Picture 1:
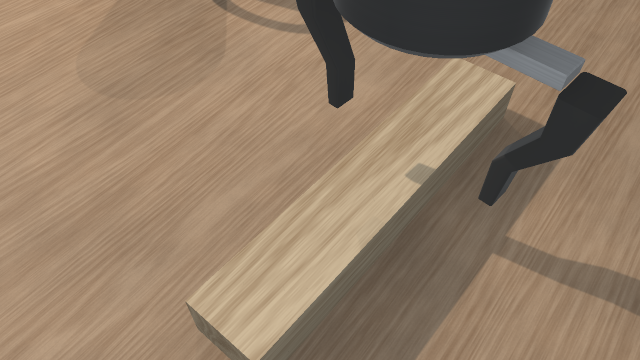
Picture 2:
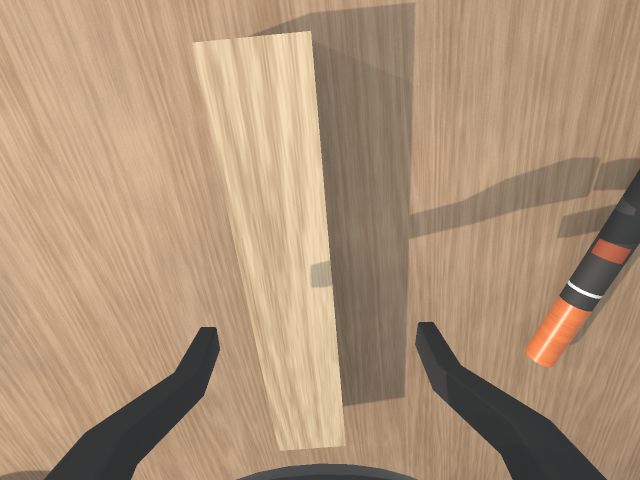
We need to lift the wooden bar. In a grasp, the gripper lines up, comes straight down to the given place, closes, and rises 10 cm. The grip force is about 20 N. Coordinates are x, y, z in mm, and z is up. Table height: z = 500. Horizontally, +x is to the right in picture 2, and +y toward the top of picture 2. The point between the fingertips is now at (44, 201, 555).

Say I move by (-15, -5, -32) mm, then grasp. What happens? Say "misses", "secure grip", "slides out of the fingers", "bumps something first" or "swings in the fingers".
secure grip

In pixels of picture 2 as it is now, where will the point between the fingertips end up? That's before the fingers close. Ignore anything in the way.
(285, 298)

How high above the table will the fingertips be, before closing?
22 mm
